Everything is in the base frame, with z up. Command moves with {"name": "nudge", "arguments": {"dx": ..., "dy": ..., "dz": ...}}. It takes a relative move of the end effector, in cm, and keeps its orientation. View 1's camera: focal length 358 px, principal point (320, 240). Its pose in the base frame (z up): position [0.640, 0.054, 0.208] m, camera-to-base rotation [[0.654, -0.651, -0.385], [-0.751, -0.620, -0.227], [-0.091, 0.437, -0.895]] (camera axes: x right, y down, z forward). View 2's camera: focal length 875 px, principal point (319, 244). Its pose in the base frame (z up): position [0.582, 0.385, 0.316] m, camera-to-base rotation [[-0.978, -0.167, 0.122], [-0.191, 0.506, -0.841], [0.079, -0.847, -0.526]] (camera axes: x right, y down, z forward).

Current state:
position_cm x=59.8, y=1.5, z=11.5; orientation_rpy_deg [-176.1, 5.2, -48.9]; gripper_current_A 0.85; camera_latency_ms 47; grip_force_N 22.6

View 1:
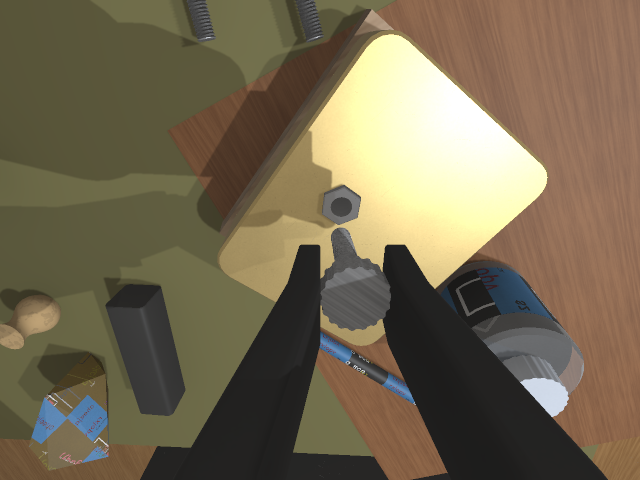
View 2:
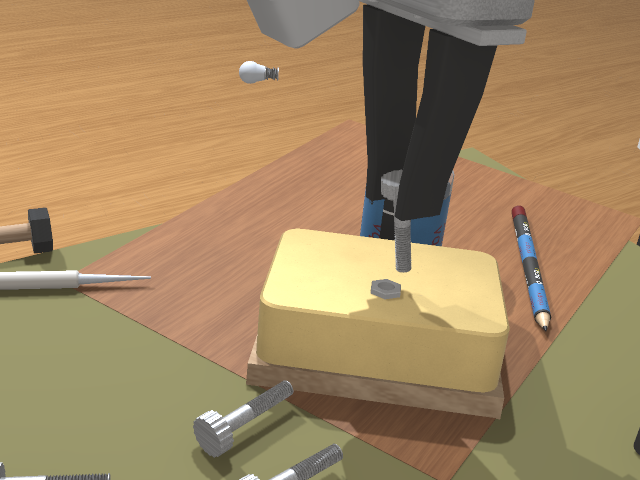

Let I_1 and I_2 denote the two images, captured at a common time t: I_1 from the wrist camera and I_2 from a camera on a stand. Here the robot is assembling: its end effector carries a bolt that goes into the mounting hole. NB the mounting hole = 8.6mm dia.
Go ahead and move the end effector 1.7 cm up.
{"name": "nudge", "arguments": {"dx": 0.0, "dy": 0.0, "dz": 1.7}}
